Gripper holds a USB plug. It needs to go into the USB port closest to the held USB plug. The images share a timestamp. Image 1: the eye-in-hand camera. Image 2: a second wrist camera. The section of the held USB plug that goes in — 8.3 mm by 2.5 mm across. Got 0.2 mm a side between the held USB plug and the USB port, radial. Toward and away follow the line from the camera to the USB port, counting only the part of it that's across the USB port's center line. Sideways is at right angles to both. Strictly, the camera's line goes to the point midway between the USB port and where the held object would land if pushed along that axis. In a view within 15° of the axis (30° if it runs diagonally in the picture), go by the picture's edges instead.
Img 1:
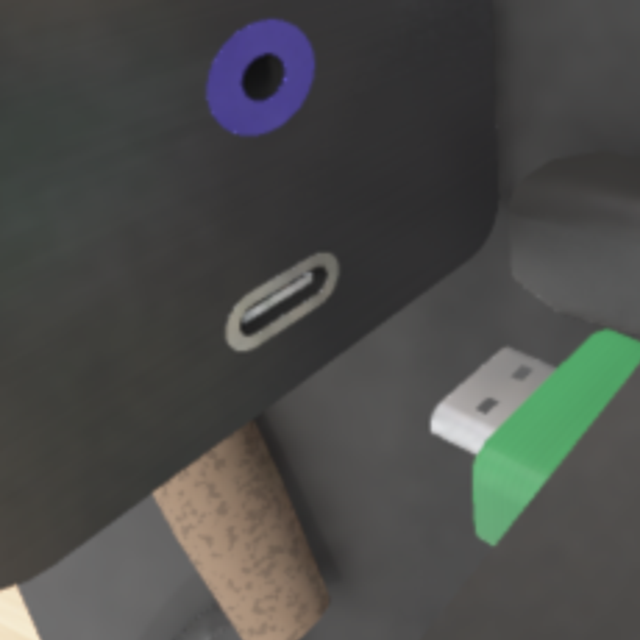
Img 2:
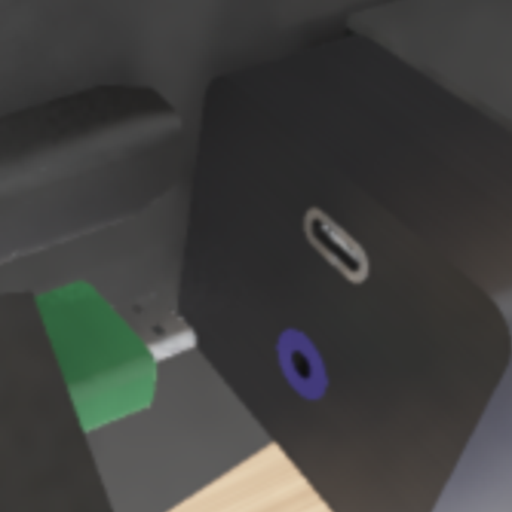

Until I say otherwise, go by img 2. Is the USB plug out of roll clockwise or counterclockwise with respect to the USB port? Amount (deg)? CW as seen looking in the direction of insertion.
counterclockwise, 2°
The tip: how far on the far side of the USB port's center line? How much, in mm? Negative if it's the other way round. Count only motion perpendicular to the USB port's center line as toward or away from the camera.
-1
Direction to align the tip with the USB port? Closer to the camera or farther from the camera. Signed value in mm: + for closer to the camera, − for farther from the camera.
-1
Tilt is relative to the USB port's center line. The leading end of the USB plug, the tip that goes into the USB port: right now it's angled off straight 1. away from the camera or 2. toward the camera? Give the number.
1
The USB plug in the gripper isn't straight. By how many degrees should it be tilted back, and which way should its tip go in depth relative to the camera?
4°, tip toward the camera
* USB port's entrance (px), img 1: (285, 299)
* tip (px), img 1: (471, 386)
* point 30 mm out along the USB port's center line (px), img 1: (577, 398)
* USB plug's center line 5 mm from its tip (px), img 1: (523, 411)
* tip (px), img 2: (173, 318)
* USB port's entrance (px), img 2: (335, 244)
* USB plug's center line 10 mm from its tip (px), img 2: (92, 349)
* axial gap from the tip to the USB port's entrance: 22 mm
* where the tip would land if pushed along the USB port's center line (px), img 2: (347, 256)
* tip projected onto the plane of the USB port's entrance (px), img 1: (263, 313)
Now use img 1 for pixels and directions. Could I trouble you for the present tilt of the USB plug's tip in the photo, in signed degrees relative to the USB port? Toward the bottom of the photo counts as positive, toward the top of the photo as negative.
-4°
